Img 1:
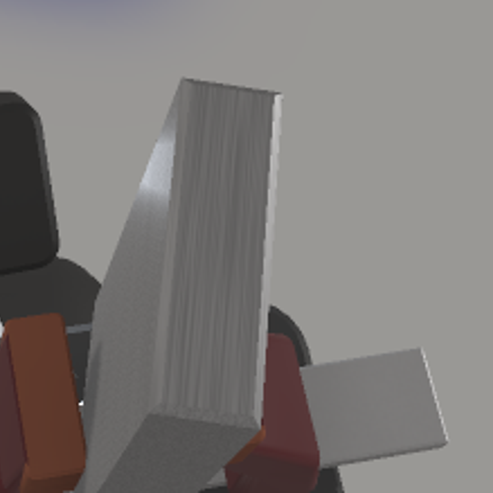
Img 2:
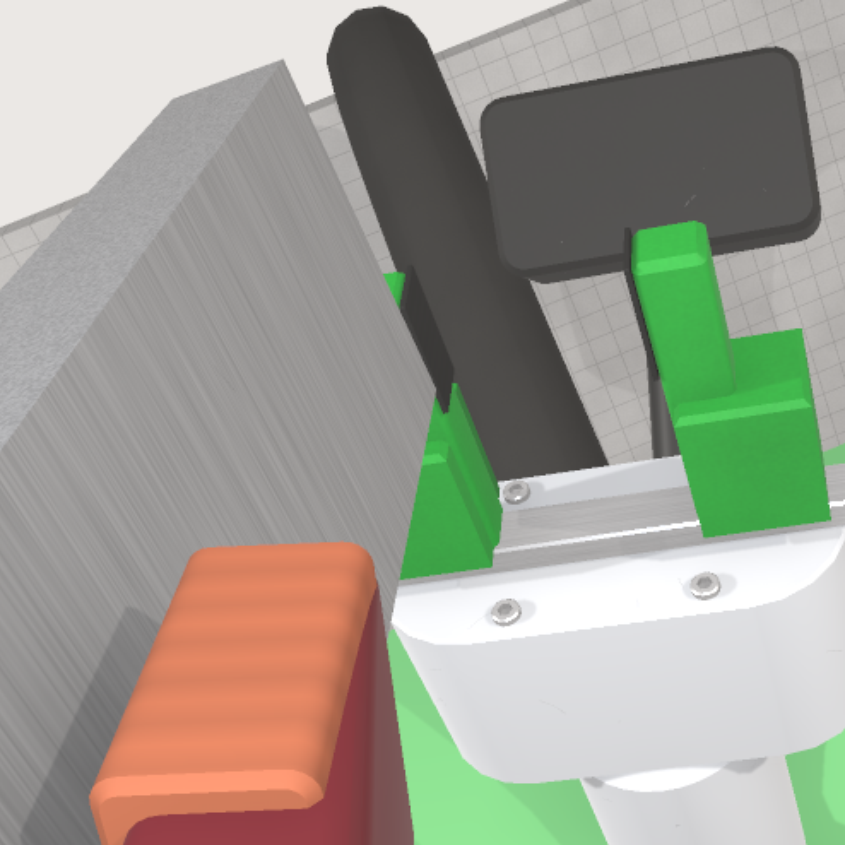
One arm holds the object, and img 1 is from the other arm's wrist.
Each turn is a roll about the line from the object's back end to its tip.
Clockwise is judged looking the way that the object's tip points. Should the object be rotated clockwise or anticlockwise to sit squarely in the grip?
Clockwise

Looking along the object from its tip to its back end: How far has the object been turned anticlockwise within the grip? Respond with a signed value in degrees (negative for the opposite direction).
-17
